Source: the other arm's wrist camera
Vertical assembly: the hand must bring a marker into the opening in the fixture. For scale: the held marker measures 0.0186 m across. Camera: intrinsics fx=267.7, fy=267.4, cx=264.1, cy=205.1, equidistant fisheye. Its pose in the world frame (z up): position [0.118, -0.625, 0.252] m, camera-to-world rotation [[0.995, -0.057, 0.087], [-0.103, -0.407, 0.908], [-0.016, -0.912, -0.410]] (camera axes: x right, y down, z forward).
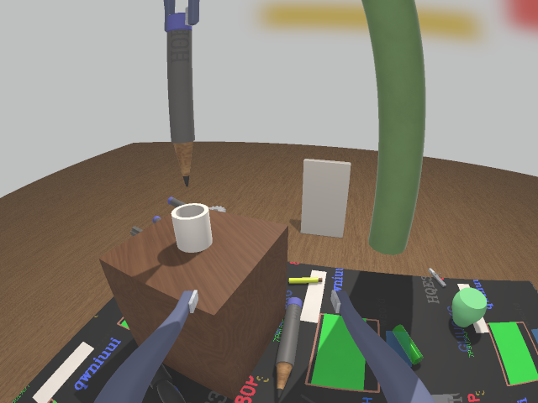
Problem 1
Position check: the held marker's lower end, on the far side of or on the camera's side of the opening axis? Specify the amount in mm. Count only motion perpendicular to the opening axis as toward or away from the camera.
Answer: far side, 0.4 mm
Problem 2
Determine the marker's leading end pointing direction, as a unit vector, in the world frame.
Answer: [-0.02, 0.01, -1.00]
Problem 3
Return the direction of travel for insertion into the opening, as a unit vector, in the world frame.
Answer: [0.00, 0.00, -1.00]
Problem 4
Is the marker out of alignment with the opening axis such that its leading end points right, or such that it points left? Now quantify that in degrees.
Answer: left, 1°
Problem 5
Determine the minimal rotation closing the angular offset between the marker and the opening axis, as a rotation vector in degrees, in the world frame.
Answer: [-1, -1, 0]
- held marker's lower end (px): (187, 186)
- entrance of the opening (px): (189, 210)
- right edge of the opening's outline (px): (204, 208)
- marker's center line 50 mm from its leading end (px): (182, 124)
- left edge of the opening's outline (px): (175, 213)
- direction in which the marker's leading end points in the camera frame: [-0.01, 0.91, 0.42]
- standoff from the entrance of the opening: 21.8 mm
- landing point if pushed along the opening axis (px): (190, 210)
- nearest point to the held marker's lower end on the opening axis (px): (186, 186)
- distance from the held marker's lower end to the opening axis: 0.6 mm
